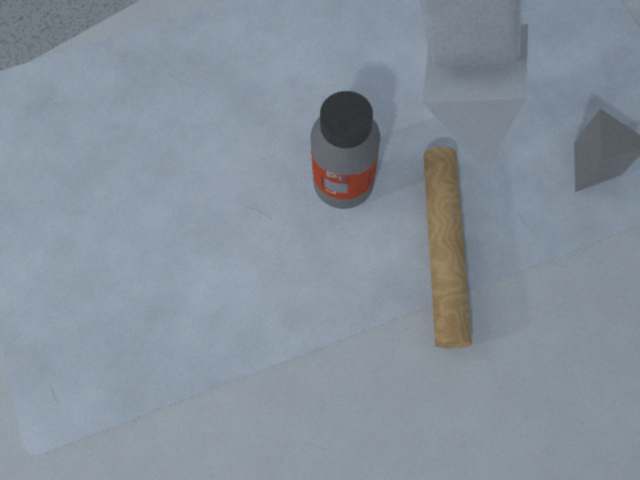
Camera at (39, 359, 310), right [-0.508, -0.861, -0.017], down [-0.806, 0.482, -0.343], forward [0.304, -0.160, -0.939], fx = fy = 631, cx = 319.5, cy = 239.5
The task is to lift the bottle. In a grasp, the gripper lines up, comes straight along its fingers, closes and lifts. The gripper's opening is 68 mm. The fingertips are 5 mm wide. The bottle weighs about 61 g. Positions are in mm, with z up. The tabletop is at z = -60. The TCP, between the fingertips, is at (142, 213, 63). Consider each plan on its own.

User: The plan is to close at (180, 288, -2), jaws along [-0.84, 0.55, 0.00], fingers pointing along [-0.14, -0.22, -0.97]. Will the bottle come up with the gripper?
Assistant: No

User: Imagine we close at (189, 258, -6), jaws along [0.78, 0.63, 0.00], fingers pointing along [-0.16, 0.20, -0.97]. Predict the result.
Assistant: It's held firmly, and lifts cleanly.

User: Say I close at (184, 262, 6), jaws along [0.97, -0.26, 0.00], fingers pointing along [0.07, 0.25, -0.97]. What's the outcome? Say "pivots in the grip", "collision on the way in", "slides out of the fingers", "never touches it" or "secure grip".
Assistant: secure grip

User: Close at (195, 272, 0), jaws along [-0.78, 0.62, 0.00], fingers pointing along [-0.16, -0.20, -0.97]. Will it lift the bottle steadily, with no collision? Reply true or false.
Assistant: false

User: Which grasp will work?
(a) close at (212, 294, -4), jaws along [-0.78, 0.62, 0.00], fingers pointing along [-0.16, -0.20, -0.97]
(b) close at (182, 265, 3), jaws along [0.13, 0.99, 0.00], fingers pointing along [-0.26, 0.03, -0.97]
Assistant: (b)

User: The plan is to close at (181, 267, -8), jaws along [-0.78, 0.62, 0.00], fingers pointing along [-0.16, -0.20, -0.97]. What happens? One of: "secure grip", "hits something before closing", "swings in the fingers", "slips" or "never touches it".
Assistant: secure grip
